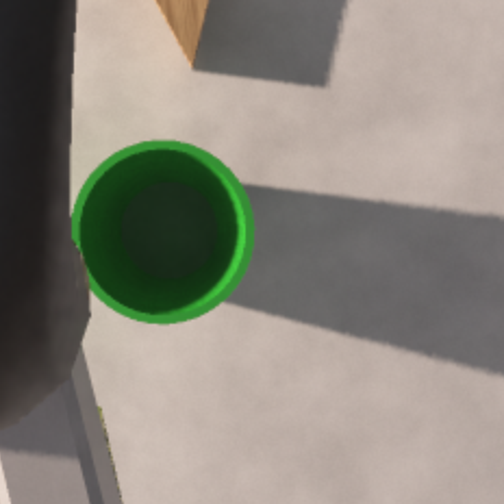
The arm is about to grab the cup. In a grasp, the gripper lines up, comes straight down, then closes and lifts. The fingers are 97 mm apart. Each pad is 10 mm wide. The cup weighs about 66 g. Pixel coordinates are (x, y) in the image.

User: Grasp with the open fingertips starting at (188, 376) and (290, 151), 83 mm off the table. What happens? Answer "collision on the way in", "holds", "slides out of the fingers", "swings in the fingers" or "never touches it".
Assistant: slides out of the fingers
